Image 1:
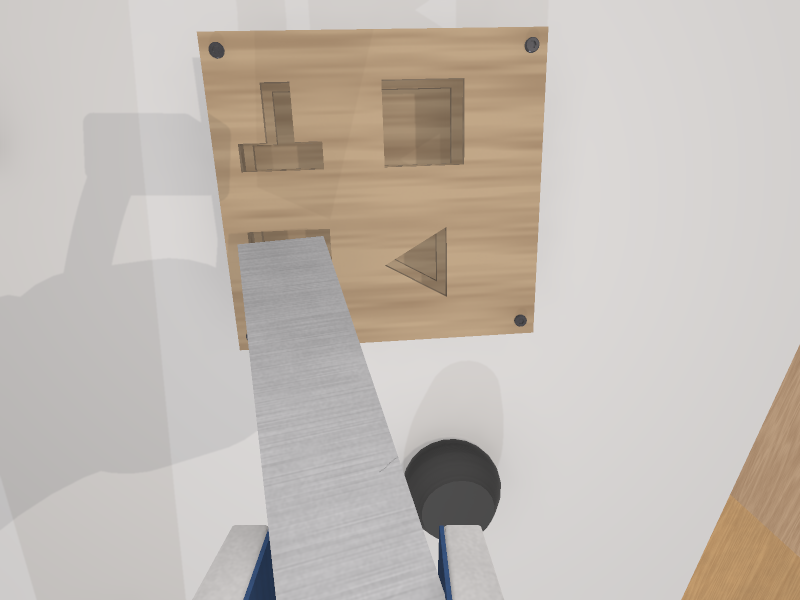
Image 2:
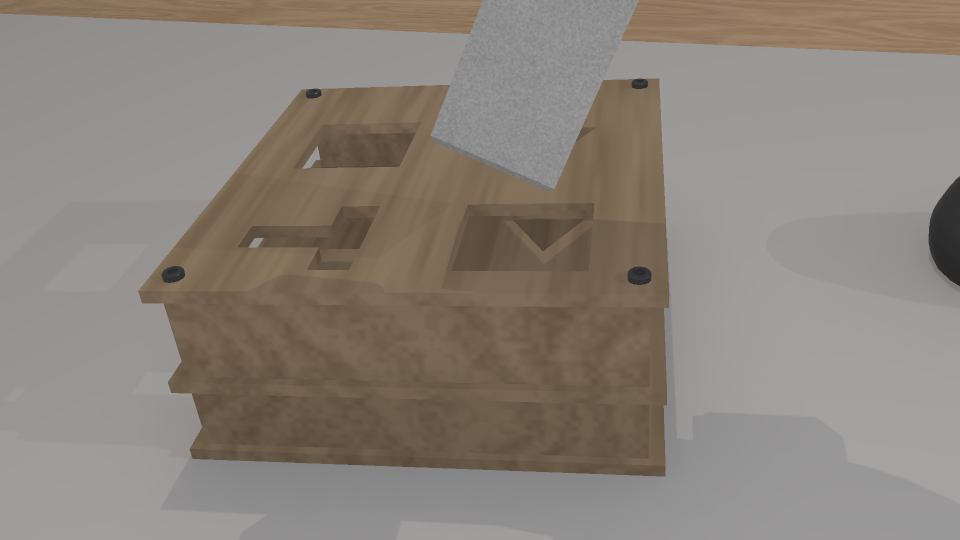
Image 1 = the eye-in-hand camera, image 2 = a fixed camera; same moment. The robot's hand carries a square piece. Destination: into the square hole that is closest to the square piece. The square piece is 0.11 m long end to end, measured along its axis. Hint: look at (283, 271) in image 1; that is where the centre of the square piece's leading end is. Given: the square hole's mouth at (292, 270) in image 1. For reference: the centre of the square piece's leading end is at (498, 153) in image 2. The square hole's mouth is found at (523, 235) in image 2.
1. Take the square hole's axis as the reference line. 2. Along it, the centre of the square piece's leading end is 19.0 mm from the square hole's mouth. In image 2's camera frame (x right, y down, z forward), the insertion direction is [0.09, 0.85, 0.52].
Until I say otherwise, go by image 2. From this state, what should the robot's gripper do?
Swing the square piece's rear end 27° left and 9° toward the camera, pivoting on its leading end. Shift the square piece 4.0 mm right. Then slide it straight in.
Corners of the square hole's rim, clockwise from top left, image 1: (247, 232), (329, 228), (335, 305), (256, 310)
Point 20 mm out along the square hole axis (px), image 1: (284, 284)
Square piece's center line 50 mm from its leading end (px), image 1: (309, 392)
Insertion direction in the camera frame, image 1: [-0.08, -0.28, 0.96]
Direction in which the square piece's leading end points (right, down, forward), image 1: [-0.30, -0.64, 0.71]
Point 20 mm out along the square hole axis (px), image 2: (517, 148)
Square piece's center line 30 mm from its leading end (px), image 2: (557, 11)
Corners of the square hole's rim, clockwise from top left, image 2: (467, 204), (594, 203), (588, 271), (445, 271)
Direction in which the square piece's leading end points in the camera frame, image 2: [-0.37, 0.86, 0.35]
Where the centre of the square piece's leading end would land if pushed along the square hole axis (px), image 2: (504, 235)
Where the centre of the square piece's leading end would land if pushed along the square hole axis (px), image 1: (291, 259)

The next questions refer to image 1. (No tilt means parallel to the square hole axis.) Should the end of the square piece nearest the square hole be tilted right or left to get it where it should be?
right
